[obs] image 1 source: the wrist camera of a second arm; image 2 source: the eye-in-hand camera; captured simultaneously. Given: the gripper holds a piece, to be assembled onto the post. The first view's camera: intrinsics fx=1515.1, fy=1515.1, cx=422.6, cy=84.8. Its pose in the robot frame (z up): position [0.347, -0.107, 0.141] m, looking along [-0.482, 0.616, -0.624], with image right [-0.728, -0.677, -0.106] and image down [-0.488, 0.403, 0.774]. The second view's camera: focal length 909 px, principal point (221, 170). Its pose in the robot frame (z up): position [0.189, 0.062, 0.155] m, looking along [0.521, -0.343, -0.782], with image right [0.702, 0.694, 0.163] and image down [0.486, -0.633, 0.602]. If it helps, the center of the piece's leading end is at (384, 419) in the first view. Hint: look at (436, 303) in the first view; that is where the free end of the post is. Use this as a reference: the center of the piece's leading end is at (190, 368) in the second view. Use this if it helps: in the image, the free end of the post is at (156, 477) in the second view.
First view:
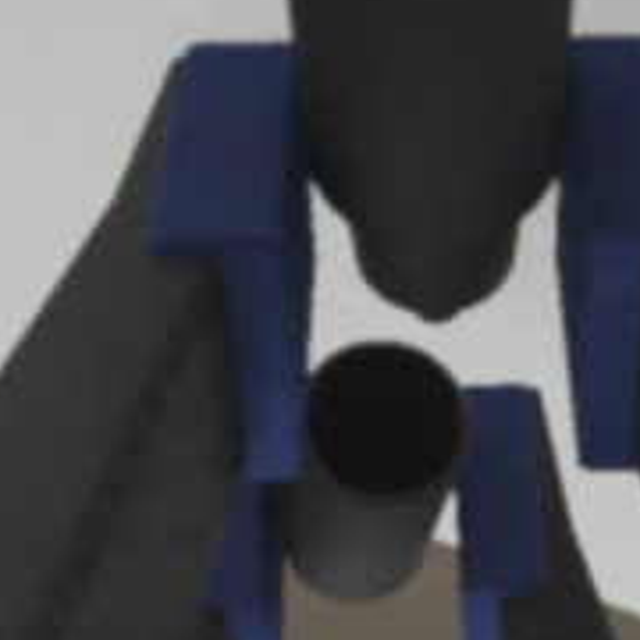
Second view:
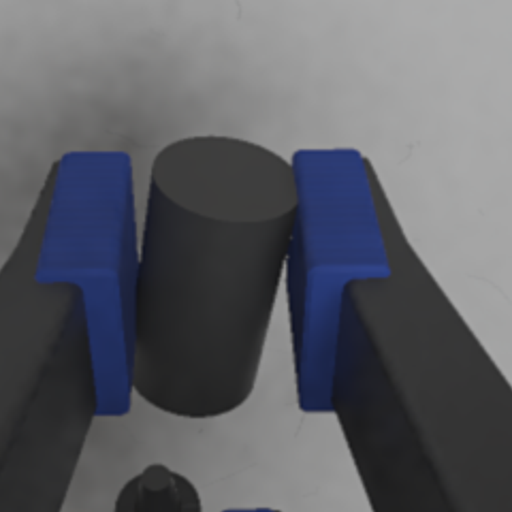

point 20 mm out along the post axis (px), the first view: (438, 416)
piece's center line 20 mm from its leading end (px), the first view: (364, 491)
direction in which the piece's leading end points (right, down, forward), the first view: [0.13, -0.57, -0.81]
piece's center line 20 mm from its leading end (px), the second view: (213, 252)
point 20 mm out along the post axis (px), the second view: (151, 394)
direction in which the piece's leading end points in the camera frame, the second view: [-0.15, 0.83, 0.54]
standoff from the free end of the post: 0.023 m
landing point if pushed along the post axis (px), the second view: (191, 466)
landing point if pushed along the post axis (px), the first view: (374, 288)
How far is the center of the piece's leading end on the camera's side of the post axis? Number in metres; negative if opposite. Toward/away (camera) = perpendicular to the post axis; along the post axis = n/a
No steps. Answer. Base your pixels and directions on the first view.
-0.002
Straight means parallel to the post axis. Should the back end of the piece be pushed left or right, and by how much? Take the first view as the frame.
Right, 8°
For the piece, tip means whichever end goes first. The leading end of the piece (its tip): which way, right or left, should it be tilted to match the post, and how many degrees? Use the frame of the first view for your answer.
Left, 8°
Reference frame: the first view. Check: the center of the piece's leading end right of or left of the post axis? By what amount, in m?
left, 0.005 m
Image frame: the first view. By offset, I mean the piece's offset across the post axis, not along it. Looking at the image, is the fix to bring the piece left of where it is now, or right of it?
The fix is to bring it right.
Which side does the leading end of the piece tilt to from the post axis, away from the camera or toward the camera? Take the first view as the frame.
toward
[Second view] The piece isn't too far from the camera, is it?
Yes, it is.
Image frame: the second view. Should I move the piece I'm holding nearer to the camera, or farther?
I should move it nearer.
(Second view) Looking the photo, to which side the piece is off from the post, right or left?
Right
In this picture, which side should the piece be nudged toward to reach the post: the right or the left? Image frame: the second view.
It should be nudged toward the left.
